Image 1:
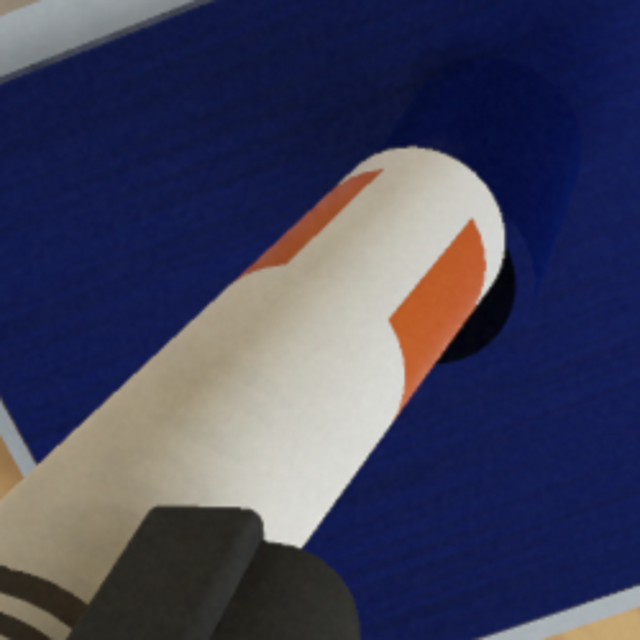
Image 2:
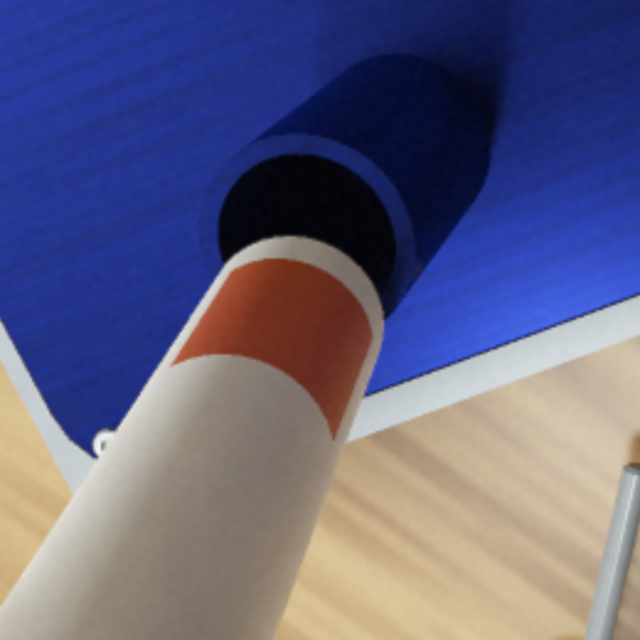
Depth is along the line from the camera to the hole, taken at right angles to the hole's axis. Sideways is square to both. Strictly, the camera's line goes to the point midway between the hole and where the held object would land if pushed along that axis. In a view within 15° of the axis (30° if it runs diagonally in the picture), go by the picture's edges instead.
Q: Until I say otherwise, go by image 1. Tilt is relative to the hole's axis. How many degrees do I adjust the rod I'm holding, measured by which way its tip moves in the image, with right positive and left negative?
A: -5°
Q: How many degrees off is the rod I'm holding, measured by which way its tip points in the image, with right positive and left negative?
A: 5°
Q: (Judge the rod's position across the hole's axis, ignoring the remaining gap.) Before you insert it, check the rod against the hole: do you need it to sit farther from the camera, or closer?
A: Farther
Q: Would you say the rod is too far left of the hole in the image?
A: Yes
